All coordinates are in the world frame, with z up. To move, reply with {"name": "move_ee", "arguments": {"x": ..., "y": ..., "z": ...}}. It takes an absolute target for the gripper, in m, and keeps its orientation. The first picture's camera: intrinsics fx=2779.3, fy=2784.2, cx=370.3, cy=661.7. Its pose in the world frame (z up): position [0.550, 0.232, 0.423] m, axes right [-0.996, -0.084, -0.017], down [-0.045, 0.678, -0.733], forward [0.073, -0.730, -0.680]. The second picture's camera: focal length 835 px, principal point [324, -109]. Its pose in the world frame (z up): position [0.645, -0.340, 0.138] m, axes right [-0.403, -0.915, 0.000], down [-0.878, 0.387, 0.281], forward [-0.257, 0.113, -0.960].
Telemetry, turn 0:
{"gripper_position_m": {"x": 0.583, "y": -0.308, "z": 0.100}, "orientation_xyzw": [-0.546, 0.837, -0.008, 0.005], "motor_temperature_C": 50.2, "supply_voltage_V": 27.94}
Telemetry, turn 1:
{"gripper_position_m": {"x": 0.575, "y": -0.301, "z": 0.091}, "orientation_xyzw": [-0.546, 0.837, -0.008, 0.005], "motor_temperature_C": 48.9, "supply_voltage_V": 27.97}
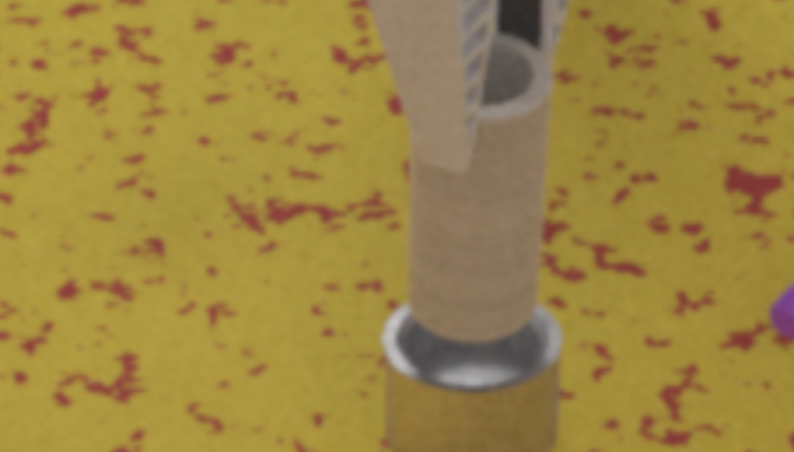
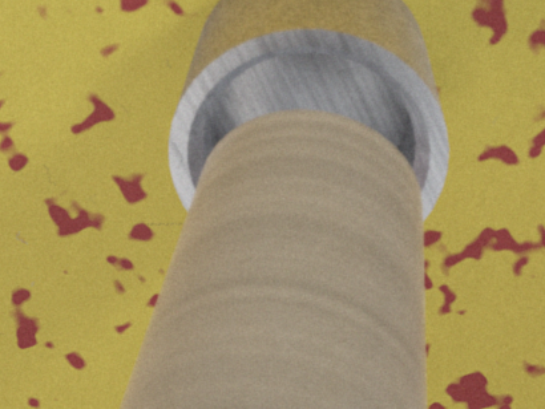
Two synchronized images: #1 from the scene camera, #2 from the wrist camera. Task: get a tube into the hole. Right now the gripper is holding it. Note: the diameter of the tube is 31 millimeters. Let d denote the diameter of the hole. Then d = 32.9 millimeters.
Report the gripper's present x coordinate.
0.575 m
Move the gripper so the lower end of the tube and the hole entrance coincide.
{"name": "move_ee", "arguments": {"x": 0.575, "y": -0.301, "z": 0.079}}
